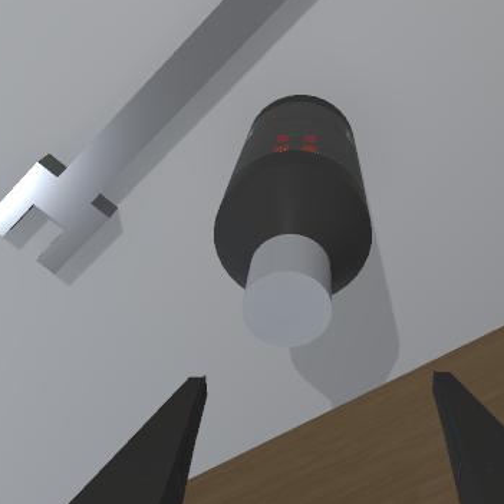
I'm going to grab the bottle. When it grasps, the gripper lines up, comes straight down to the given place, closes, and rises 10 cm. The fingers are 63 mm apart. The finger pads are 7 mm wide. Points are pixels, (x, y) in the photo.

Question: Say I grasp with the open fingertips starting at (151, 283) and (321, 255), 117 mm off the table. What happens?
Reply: A finger hits the bottle on the way in.
